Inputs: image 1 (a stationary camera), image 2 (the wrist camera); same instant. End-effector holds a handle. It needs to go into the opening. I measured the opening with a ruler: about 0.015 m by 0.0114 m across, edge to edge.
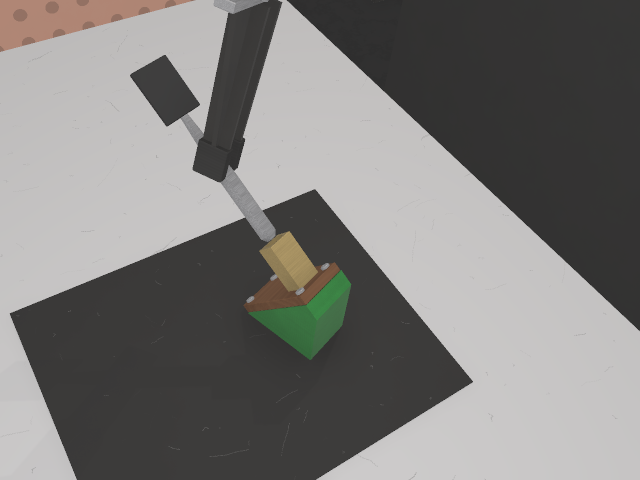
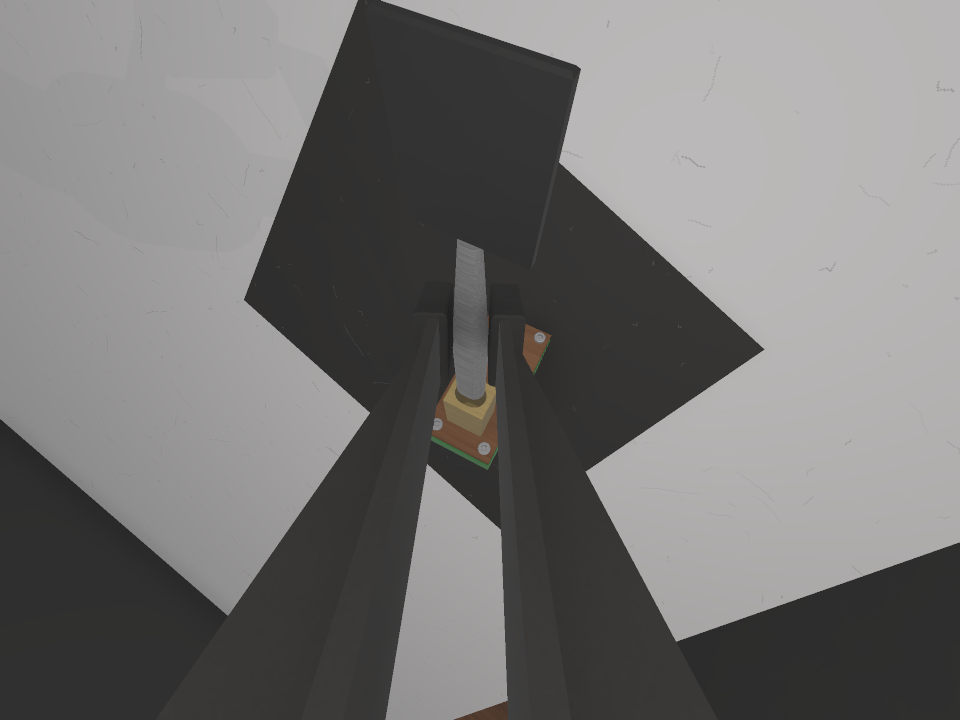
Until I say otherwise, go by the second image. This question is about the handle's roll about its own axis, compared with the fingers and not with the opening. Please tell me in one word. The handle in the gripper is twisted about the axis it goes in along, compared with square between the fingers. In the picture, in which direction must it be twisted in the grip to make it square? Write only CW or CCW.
CCW
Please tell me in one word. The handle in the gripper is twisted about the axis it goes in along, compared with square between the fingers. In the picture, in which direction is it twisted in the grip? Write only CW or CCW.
CW
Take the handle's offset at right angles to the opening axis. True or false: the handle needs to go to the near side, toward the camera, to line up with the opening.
True
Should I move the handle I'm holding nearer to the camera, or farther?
I should move it nearer.
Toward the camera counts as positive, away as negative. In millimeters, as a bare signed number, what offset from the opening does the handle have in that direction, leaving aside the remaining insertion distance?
-0.8
